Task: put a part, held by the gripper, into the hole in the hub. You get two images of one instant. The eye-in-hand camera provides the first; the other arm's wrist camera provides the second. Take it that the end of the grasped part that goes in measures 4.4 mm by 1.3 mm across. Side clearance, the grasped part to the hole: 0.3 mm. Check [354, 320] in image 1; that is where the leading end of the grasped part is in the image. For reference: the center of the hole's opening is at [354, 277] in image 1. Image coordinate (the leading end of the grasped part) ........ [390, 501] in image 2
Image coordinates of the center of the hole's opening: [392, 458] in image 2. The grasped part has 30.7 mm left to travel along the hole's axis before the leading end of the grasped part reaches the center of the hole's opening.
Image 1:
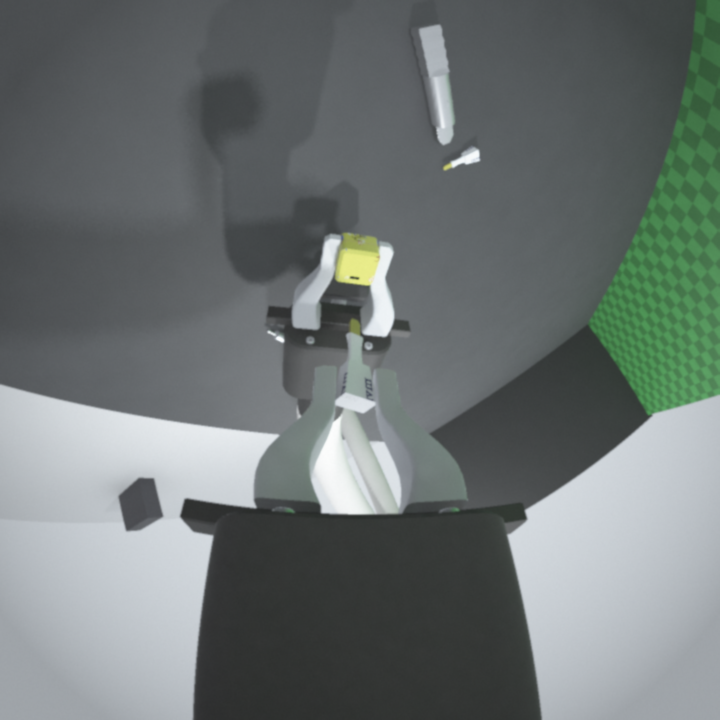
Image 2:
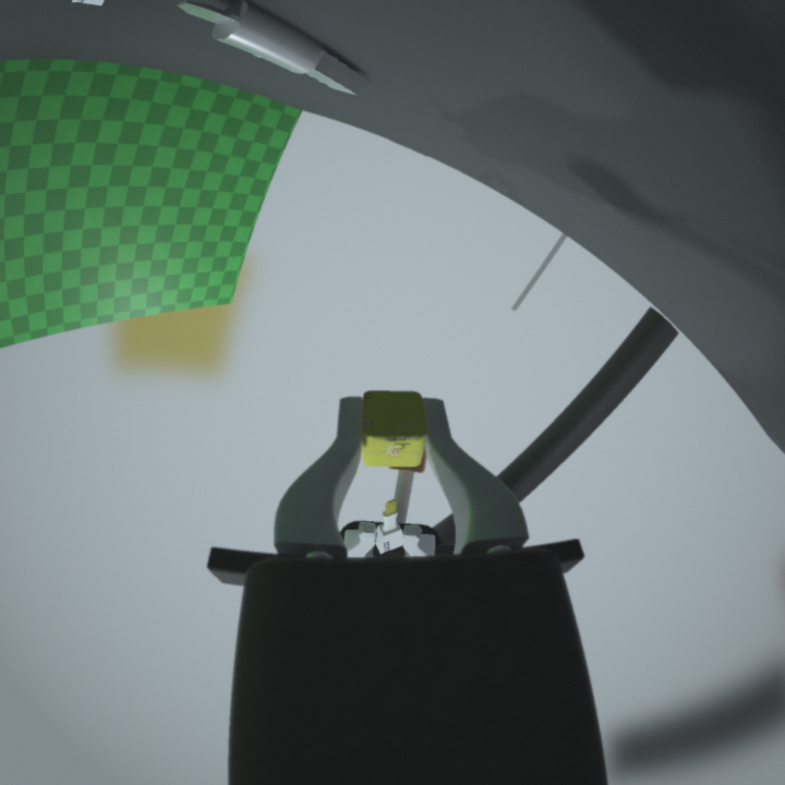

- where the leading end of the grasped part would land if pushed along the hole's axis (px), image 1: [352, 274]
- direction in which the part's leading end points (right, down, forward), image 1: [-0.01, -0.81, 0.59]
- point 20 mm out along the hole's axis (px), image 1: [356, 306]
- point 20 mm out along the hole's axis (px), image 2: [388, 491]
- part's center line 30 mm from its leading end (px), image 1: [354, 383]

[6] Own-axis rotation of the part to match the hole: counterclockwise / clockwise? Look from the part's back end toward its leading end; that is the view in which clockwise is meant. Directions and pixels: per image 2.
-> counterclockwise
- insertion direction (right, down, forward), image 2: [0.07, -0.74, -0.66]

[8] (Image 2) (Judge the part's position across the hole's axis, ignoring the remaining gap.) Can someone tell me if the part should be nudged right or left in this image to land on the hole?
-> It should be nudged left.
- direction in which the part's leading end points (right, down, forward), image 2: [0.03, -0.76, -0.65]

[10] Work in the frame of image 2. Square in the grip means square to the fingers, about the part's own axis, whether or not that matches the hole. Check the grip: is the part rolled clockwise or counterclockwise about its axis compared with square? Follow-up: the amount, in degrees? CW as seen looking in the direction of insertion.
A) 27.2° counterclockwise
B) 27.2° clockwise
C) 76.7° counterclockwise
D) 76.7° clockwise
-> B
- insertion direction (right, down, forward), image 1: [-0.05, -0.79, 0.60]
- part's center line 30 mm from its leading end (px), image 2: [389, 534]
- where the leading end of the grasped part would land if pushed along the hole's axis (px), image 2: [396, 453]

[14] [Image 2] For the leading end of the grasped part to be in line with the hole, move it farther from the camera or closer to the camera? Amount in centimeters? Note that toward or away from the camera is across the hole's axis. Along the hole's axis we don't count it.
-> closer, 0.2 cm

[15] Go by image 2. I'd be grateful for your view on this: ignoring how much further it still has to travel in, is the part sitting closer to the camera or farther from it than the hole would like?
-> farther

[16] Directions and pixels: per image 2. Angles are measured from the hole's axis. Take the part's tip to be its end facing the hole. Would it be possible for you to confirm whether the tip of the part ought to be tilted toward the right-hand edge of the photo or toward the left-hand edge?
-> It ought to be tilted toward the right-hand edge.

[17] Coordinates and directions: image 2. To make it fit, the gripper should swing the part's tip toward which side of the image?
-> Right
